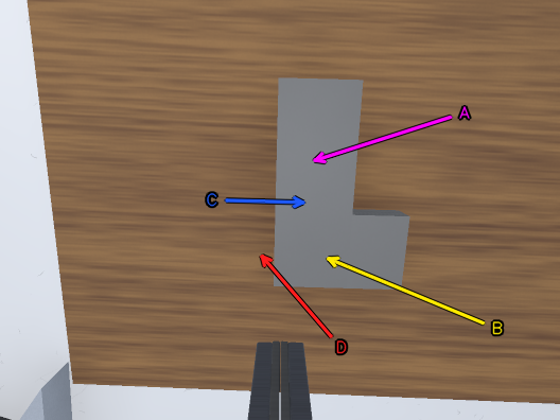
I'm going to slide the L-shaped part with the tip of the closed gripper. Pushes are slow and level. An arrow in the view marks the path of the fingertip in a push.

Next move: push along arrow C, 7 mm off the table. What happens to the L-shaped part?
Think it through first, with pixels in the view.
The push goes from [226, 200] to [302, 202].
In the view, it goes mostly right.
The center of mass is at [327, 202].
The push's line passes through the center of mass.
Pushing right, through the center of mass, slides it with almost no turn.
Answer: It slides along with almost no turn.
